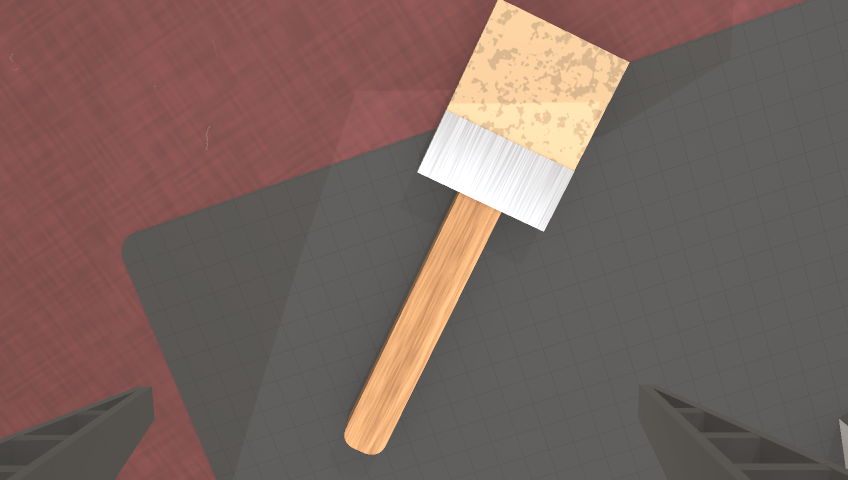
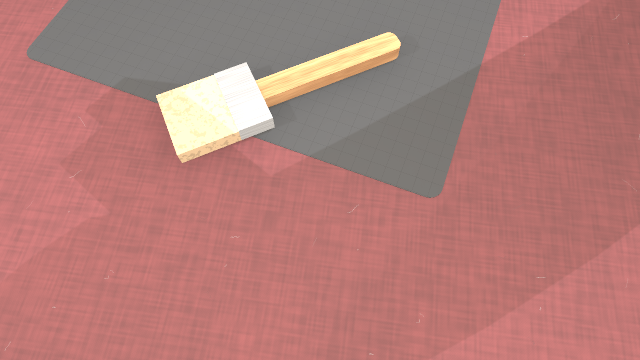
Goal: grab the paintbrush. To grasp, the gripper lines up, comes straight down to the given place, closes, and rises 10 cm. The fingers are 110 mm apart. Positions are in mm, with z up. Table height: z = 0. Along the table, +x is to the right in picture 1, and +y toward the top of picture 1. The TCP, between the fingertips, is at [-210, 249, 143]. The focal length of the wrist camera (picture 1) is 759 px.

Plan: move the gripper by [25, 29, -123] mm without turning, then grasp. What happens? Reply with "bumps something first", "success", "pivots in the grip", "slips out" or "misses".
misses

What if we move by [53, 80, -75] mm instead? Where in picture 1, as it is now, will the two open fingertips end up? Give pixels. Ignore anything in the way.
[400, 56] and [765, 51]

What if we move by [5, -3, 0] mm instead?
[176, 416] and [660, 414]
